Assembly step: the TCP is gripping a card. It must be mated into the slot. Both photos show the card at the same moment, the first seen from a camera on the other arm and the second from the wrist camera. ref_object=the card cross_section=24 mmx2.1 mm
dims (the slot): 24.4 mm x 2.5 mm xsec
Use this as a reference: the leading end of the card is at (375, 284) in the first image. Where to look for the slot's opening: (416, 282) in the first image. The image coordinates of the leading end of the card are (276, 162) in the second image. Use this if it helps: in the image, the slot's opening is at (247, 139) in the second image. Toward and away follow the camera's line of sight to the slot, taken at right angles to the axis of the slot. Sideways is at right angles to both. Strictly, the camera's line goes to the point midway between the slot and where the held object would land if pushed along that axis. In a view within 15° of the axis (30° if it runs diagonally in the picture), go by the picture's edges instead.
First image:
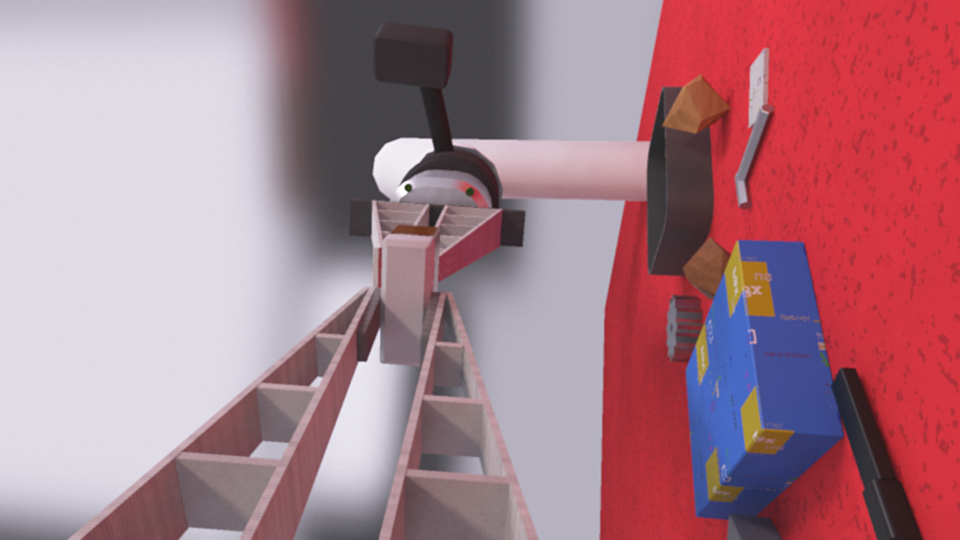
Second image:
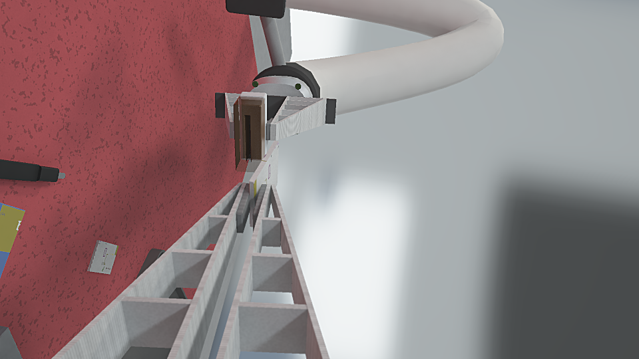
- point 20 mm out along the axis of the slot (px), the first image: (424, 267)
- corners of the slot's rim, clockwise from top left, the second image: (244, 115), (249, 115), (250, 162), (245, 162)
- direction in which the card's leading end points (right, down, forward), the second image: [0.22, -0.57, 0.79]
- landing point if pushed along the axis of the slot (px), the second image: (278, 151)
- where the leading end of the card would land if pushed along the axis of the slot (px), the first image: (366, 295)
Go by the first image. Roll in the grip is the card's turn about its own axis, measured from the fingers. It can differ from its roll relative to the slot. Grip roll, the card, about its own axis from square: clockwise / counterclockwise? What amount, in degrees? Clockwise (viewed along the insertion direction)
clockwise, 2°
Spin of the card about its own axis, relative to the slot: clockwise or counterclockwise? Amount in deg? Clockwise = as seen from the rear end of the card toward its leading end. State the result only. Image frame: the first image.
clockwise, 3°
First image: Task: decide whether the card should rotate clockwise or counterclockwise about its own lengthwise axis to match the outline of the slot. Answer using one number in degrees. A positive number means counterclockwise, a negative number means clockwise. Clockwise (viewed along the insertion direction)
3
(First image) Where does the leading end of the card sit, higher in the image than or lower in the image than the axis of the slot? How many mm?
lower, 4.4 mm
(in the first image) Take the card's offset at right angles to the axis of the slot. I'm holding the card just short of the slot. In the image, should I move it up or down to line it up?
up
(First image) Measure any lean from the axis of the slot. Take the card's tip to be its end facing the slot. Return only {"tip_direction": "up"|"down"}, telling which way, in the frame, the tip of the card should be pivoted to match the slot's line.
{"tip_direction": "down"}
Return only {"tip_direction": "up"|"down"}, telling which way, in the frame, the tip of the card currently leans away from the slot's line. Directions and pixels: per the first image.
{"tip_direction": "up"}
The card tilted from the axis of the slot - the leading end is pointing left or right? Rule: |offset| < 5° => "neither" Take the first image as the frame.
left
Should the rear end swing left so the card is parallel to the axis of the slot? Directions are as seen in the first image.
yes
